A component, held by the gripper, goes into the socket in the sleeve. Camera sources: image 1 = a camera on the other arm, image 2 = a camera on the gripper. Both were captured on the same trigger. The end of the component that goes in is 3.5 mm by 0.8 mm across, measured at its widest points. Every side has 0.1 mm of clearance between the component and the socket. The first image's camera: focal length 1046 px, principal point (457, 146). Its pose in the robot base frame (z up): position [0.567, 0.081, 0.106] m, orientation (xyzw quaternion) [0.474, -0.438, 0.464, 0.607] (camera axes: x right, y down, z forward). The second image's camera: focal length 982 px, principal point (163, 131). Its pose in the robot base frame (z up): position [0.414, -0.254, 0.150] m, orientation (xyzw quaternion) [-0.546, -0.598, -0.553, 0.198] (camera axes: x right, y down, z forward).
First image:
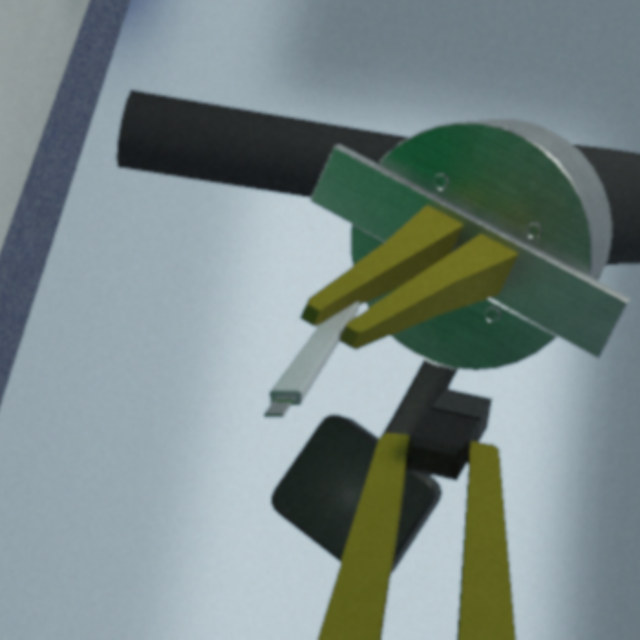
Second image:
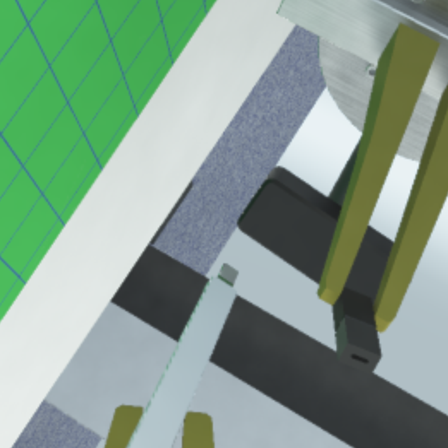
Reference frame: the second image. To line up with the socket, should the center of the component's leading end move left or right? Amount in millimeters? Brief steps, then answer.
Leading end at (231, 268), socket at (359, 358)
Gap along the axis ≈ 0.4 mm
Pushed straight in, it lands at (231, 267)
Its miss has a component of 124.9 px left
Scale that way ≈ 5.09 px/mm
Offset = 124.9 / 5.09 = 24.5 mm
Final answer: 24.5 mm right
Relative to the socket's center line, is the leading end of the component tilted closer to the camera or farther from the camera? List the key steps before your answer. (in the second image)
Leading end at (231, 268)
50 mm back along its center line: (167, 407)
If it were straight, that would be at (217, 430)
The difference has a component of 20.2 px closer to the camera
At about 5.62 px/mm, that's 20.2 / 5.62 = 3.6 mm
Its rear end leans asin(3.6 / 50) = 4° that way, so its leading end points farther from the camera
Final answer: farther
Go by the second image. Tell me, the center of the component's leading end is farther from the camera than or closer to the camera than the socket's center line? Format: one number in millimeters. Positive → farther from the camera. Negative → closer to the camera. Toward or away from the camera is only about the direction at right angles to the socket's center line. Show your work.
Leading end at (231, 268), socket at (359, 358)
Gap along the axis ≈ 0.4 mm
Pushed straight in, it lands at (231, 267)
Its miss has a component of 93.7 px closer to the camera
Scale that way ≈ 4.38 px/mm
Offset = 93.7 / 4.38 = 21.4 mm
Final answer: -21.4
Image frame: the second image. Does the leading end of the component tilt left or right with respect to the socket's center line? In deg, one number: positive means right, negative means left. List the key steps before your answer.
Leading end at (231, 268)
50 mm back along its center line: (167, 407)
If it were straight, that would be at (217, 430)
The difference has a component of 48.4 px left
At about 6.71 px/mm, that's 48.4 / 6.71 = 7.2 mm
Its rear end leans asin(7.2 / 50) = 8° that way, so its leading end points right
Final answer: +8
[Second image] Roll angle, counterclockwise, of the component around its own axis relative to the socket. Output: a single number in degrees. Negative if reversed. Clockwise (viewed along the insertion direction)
-9
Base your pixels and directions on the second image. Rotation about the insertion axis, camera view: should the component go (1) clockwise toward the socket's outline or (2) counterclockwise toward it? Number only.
2
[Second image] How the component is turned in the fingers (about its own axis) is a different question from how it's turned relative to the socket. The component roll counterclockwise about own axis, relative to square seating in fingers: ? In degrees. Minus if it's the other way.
-26
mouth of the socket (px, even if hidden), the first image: (467, 407)
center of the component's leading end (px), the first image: (273, 415)
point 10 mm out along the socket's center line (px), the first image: (479, 389)
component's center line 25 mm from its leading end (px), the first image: (303, 371)
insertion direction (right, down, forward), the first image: [-0.21, 0.05, -0.98]
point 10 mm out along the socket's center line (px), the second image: (364, 388)
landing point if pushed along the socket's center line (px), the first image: (272, 416)
